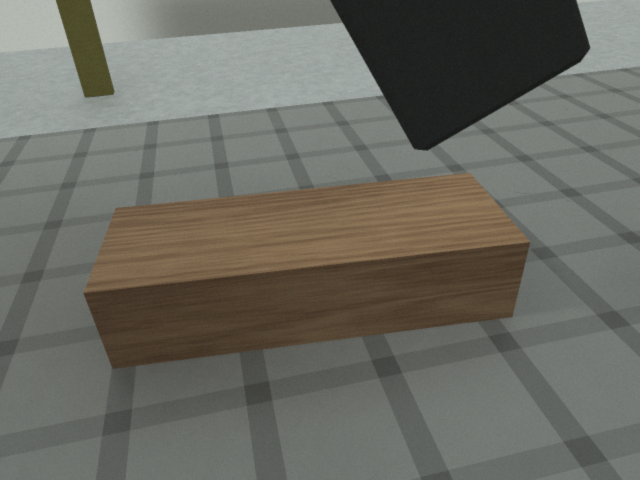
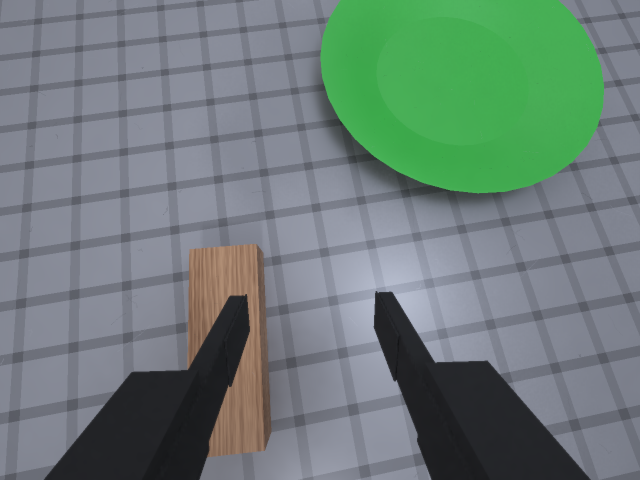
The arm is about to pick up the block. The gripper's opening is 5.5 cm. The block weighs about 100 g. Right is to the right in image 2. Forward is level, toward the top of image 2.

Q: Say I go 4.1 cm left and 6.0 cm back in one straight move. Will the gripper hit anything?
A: No
